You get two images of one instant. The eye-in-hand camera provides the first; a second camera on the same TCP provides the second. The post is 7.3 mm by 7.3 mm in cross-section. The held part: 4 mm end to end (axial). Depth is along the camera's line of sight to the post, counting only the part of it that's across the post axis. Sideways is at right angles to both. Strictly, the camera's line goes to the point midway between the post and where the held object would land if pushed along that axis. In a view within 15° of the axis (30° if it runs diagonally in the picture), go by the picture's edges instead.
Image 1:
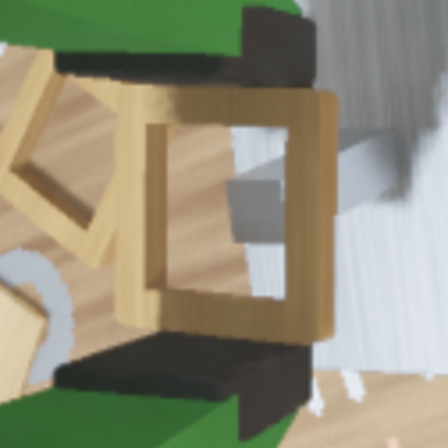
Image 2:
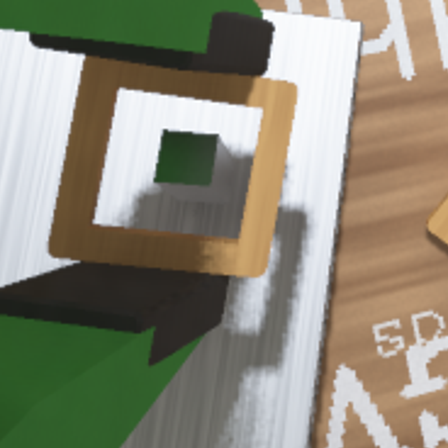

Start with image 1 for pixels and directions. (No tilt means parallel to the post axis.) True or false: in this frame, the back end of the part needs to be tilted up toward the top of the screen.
False

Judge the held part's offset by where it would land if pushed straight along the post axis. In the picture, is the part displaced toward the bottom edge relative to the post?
No

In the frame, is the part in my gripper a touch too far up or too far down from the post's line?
up

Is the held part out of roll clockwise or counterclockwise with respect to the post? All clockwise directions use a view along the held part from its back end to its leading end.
Clockwise
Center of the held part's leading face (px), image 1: (233, 210)
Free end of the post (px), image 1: (256, 212)
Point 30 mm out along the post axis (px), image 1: (106, 288)
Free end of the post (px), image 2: (186, 157)
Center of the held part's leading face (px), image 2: (180, 164)
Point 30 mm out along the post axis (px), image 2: (156, 126)
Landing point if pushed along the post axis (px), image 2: (184, 168)
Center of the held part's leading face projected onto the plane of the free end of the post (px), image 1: (255, 199)

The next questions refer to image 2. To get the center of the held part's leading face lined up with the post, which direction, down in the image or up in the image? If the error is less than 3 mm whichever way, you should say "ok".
ok

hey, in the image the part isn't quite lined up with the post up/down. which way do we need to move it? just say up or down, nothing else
up
